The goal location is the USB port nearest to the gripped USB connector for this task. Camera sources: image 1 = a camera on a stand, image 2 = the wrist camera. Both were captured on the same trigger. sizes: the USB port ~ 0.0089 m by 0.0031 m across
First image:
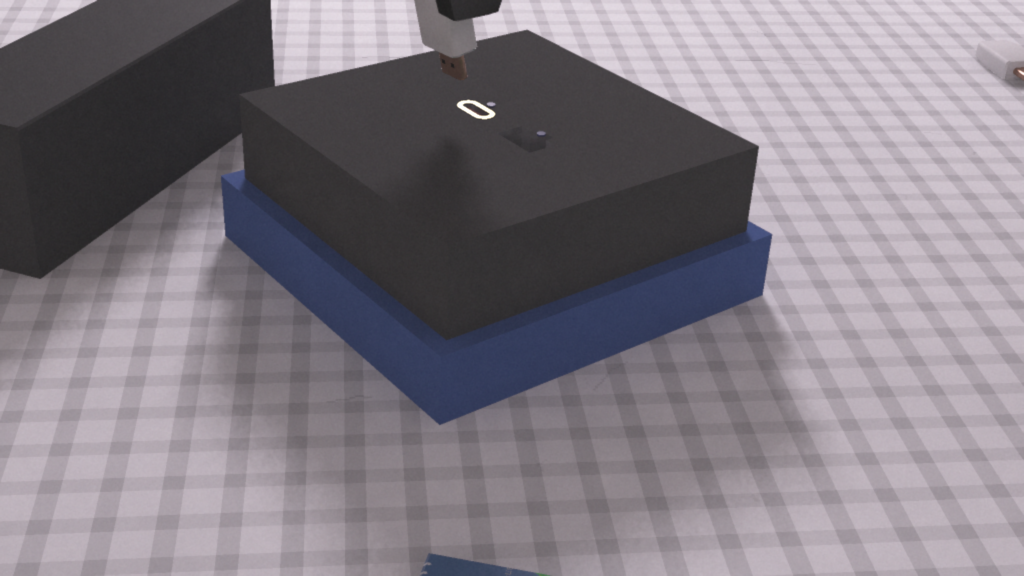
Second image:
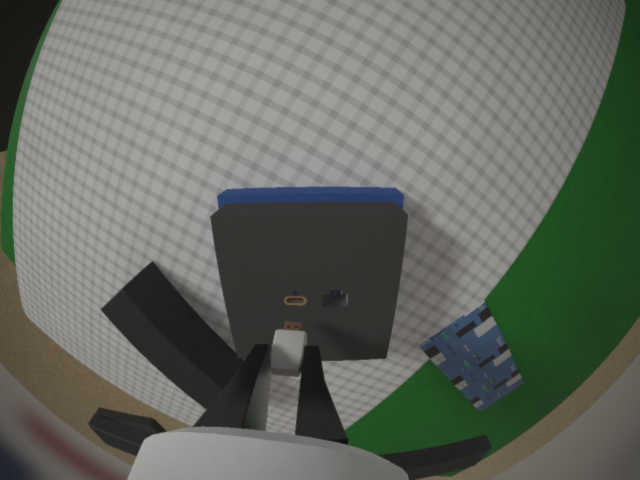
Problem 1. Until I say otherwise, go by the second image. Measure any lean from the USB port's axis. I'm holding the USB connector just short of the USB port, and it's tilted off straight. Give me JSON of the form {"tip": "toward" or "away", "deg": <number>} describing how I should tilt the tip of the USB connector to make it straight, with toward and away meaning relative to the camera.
{"tip": "away", "deg": 10.6}
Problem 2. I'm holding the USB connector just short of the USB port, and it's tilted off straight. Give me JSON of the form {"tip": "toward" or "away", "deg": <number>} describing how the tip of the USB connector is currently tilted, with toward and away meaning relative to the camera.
{"tip": "toward", "deg": 10.6}
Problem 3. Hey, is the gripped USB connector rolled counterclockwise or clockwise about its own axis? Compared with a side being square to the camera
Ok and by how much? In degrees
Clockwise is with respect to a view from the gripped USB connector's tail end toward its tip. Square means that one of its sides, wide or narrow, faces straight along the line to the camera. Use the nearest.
counterclockwise, 10.7°
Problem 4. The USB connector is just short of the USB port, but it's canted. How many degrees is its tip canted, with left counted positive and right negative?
-2.5°
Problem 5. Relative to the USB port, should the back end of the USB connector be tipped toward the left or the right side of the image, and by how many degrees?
Toward the right side, 2.5 degrees
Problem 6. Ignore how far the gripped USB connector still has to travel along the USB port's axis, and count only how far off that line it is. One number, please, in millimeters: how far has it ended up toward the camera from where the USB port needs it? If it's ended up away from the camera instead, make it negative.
-6 mm
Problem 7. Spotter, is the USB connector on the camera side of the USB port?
No
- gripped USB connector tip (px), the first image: (454, 74)
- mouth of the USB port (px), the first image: (475, 109)
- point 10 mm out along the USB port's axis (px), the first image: (477, 69)
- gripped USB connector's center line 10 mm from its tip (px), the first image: (447, 34)
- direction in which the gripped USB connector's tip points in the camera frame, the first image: [0.14, 0.82, 0.55]
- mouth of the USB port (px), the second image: (295, 300)
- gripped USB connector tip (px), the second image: (293, 323)
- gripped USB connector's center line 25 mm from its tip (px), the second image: (285, 368)
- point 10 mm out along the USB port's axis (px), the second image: (293, 313)
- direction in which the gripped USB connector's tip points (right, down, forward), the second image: [0.07, -0.53, 0.84]
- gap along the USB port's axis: 10 mm
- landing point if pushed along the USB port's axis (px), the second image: (295, 310)
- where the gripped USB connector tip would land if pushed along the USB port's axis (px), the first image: (454, 114)
